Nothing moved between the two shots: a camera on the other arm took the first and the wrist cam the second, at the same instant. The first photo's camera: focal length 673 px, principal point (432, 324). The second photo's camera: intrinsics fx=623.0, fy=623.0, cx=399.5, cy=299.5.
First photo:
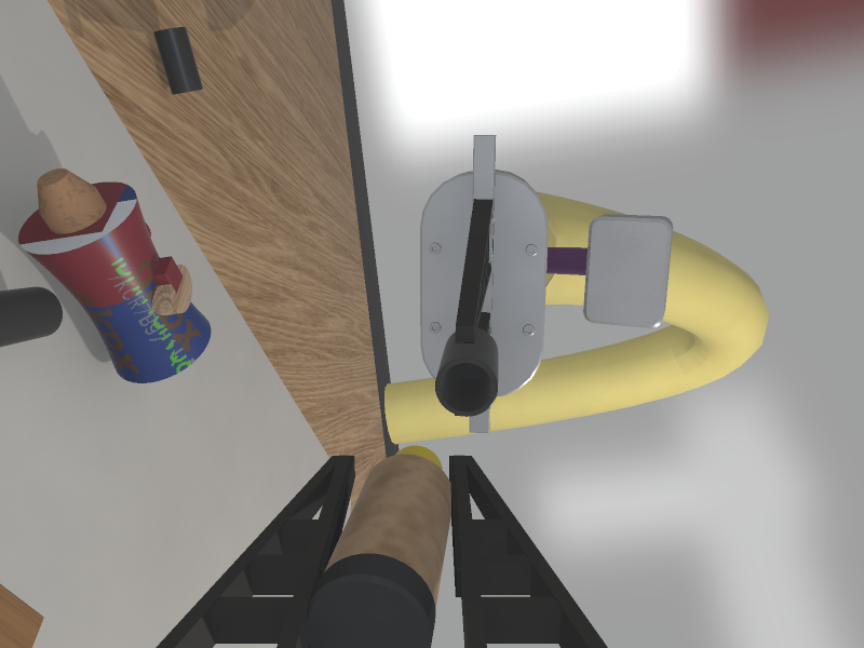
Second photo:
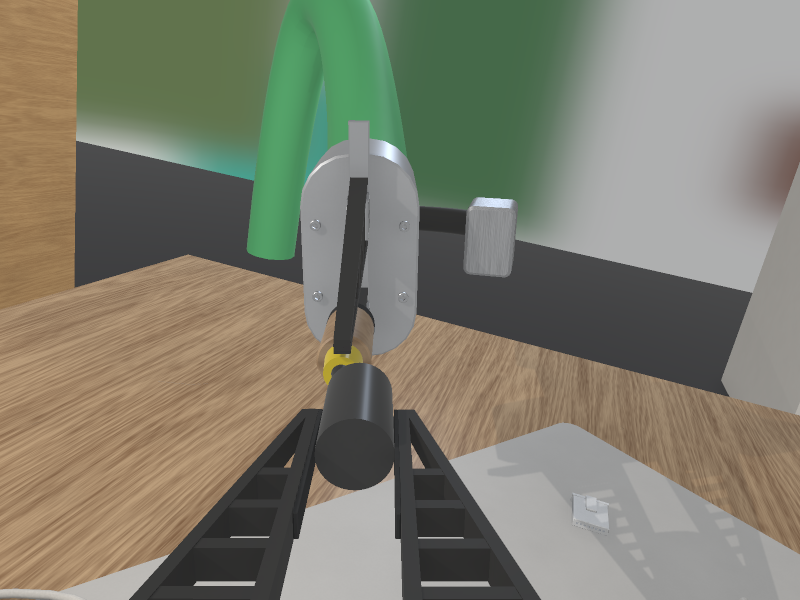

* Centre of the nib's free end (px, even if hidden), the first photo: (420, 455)
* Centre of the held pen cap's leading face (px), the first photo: (466, 387)
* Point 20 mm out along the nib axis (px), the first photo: (431, 419)
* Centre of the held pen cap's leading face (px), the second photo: (359, 392)
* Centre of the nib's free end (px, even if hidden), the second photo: (339, 383)
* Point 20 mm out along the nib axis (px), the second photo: (333, 414)
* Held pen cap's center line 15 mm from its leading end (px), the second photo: (357, 422)
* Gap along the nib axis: 24.6 mm
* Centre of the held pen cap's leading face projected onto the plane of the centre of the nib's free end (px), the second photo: (363, 356)
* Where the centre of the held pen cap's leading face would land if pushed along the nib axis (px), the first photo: (458, 426)
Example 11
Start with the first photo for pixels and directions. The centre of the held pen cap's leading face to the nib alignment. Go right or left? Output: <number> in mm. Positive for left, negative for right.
6.2
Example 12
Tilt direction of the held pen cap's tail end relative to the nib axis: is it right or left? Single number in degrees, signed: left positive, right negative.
1
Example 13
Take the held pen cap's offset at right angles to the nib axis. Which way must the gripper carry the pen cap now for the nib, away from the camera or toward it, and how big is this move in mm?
Away from the camera, 8.3 mm.
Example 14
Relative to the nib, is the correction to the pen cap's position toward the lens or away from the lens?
Away from the lens
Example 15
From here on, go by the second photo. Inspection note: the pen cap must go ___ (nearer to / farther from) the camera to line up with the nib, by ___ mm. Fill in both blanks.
Farther from, 8.8 mm
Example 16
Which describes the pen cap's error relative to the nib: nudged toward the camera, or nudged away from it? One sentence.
It's nudged toward the camera.
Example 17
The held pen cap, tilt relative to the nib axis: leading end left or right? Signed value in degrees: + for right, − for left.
-1
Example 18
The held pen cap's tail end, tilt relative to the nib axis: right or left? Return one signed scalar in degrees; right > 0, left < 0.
1
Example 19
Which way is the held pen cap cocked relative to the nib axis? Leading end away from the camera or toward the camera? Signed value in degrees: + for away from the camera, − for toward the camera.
-1
